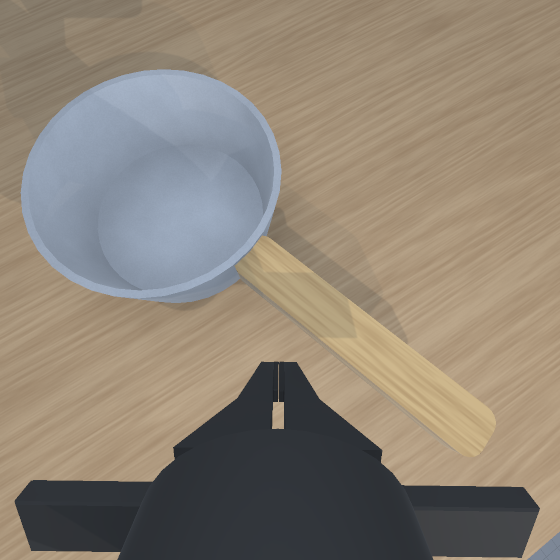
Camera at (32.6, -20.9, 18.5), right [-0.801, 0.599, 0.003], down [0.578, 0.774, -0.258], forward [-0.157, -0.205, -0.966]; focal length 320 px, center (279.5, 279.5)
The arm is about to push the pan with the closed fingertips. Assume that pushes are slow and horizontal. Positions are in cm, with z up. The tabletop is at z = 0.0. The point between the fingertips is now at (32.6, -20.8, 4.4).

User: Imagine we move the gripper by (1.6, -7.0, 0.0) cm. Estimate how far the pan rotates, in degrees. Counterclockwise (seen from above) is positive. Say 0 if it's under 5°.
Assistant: -15
